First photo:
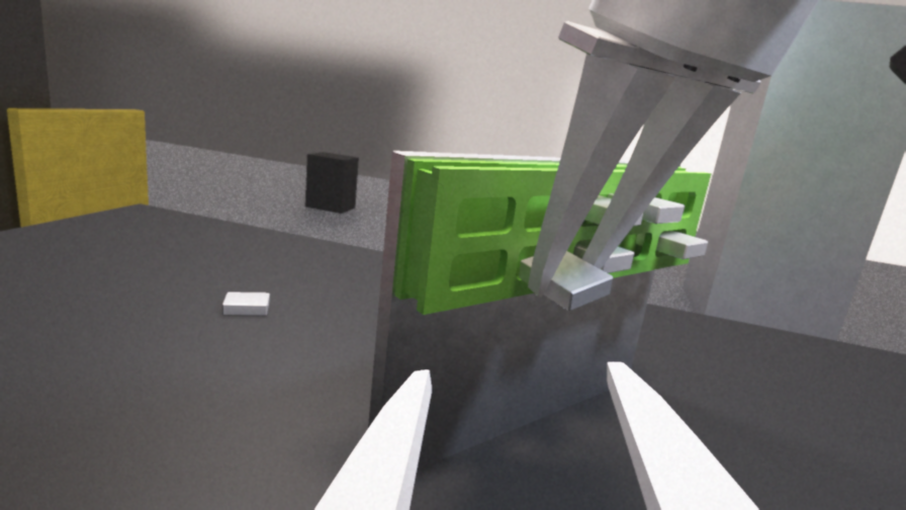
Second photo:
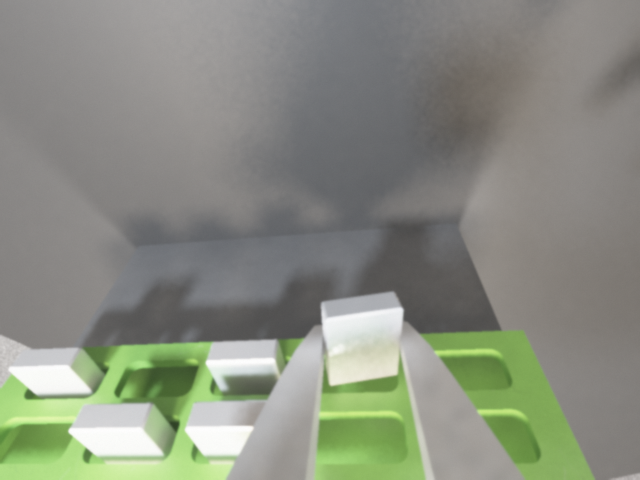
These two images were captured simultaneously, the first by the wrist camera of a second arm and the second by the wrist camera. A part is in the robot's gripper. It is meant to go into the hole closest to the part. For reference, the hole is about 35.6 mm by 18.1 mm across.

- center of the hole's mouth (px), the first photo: (541, 260)
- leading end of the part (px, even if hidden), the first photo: (539, 262)
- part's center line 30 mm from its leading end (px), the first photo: (581, 287)
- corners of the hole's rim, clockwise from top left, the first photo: (520, 247), (566, 241), (560, 273), (514, 281)
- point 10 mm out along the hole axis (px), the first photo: (555, 267)
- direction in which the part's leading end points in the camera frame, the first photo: [-0.55, -0.40, 0.73]
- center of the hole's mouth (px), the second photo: (353, 372)
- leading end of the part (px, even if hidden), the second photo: (361, 370)
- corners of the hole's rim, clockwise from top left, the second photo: (312, 355), (394, 352), (399, 391), (310, 393)
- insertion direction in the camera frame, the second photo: [0.12, 0.77, 0.62]
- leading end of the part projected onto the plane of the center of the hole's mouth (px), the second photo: (361, 372)
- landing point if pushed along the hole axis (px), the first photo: (537, 261)

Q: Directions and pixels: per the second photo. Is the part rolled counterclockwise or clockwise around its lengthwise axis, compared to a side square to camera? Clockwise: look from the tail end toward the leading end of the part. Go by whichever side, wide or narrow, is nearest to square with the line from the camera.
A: counterclockwise

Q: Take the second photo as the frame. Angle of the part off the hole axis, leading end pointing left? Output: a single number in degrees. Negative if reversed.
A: 3

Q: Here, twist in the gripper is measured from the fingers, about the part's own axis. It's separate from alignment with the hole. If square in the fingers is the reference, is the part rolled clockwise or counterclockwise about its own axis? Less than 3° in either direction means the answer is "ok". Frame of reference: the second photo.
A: counterclockwise

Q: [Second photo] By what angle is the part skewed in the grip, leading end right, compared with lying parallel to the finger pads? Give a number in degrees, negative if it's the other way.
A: -3

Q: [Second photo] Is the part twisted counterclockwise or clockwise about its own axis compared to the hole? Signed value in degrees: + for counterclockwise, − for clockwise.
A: 11

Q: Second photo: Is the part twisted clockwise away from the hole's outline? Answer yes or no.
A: No

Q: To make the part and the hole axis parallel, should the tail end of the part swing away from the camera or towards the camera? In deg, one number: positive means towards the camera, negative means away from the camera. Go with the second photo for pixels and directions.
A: 6

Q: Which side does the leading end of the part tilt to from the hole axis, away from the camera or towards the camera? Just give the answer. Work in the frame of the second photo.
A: towards
